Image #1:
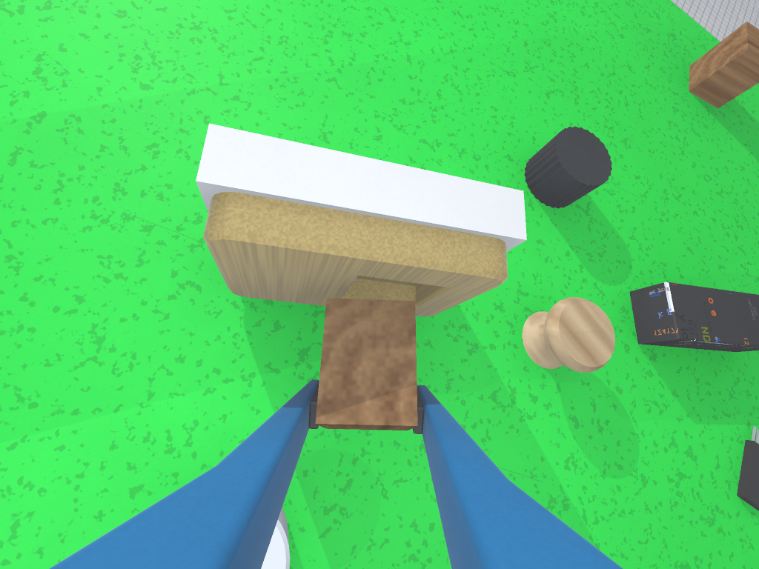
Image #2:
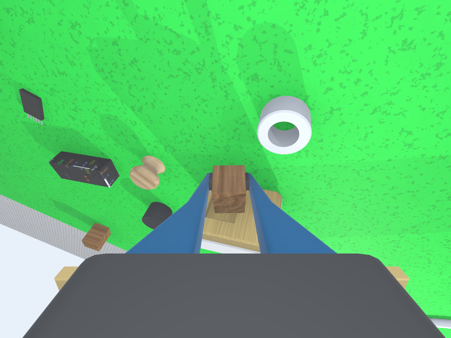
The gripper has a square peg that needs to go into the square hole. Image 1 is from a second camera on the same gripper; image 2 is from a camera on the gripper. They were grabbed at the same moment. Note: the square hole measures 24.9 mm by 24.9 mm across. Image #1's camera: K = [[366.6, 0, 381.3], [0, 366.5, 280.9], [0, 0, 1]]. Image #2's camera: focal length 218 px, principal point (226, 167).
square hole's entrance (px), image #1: (391, 293)
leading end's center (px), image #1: (370, 314)
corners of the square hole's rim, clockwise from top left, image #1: (359, 276), (446, 288), (415, 306), (343, 297)
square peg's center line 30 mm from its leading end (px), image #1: (366, 418)
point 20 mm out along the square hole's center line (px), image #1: (387, 360)
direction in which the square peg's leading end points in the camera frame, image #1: [0.02, -0.91, 0.42]
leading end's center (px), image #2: (229, 199)
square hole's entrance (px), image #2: (222, 207)
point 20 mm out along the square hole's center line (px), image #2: (222, 192)
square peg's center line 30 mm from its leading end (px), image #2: (228, 180)
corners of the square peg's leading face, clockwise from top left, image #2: (215, 188), (243, 187), (244, 212), (214, 213)
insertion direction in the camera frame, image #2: [-0.01, 0.72, 0.70]
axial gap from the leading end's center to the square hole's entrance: 6 mm
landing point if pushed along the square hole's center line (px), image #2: (229, 204)
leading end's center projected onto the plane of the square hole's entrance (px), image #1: (371, 294)
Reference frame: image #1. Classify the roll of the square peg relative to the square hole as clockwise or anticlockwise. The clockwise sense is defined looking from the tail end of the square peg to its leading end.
anticlockwise
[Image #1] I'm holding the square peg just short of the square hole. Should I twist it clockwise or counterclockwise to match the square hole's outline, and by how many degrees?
Clockwise, 13 degrees.
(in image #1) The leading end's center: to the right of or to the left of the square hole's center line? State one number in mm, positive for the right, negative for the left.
-6
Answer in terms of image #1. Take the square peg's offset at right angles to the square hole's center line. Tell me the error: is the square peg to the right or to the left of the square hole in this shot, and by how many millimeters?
To the left, 6 millimeters
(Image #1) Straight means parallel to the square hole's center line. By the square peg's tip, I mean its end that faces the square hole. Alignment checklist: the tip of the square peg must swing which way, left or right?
right
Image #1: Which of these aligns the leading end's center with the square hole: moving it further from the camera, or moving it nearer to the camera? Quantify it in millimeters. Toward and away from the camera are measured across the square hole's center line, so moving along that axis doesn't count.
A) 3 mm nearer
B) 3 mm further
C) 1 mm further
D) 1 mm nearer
A
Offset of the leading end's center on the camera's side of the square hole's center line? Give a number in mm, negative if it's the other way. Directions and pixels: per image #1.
-3
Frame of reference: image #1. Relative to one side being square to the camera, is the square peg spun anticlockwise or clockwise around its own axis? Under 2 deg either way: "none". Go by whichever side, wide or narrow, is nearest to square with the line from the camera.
none
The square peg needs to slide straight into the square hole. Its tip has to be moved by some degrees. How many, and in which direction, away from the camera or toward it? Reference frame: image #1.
8 degrees, toward the camera.
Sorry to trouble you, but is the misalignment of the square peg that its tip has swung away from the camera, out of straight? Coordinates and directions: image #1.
Yes
